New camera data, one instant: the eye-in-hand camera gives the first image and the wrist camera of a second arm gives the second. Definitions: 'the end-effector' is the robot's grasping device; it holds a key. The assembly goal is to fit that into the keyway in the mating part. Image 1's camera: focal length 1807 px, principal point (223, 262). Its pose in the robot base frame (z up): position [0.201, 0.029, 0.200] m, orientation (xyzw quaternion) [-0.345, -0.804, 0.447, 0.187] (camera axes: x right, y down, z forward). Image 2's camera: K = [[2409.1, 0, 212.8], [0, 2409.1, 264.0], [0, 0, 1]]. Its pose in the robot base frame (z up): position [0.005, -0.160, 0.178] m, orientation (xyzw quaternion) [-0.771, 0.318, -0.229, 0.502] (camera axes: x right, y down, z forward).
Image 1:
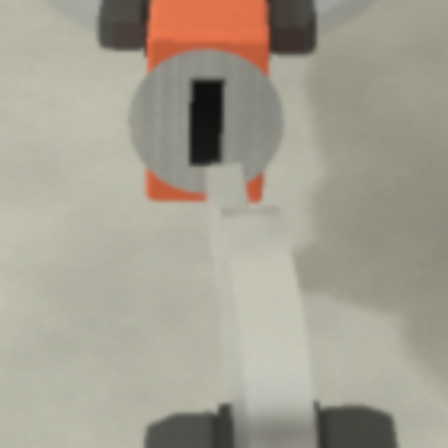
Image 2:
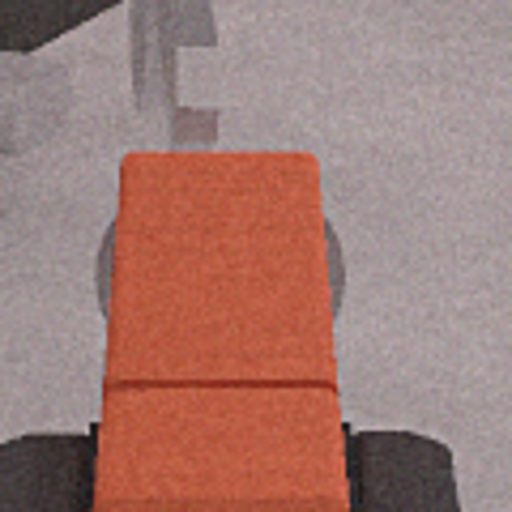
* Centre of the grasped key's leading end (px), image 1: (223, 195)
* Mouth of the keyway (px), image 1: (206, 122)
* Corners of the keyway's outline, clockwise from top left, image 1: (190, 77), (225, 78), (222, 166), (188, 165)
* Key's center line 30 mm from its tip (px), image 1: (255, 383)
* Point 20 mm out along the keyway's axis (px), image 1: (204, 218)
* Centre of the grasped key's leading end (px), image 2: (196, 125)
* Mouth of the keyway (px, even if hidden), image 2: (220, 279)
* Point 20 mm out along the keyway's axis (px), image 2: (219, 131)
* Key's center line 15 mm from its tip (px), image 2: (182, 33)
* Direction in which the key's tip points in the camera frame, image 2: [0.07, 0.47, -0.88]
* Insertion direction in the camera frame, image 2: [0.00, 0.47, -0.88]
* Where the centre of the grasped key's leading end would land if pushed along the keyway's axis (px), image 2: (194, 260)
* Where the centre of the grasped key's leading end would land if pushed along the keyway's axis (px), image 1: (222, 110)
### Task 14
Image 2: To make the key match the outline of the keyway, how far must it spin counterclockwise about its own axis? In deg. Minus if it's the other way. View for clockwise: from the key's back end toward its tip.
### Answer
-4
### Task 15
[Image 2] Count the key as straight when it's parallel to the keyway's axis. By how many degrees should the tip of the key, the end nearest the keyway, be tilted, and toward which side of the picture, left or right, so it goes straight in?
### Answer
4° to the left
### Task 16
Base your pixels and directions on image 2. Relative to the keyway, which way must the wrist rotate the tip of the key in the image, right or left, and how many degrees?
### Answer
Left, 4 degrees
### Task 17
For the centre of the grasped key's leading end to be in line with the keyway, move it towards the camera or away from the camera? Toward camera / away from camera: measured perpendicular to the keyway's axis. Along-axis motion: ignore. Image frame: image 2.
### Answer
Away
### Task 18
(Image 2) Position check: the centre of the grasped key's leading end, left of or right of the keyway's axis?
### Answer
Left
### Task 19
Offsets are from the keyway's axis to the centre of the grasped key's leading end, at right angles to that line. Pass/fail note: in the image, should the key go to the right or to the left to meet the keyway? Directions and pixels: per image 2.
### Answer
To the right
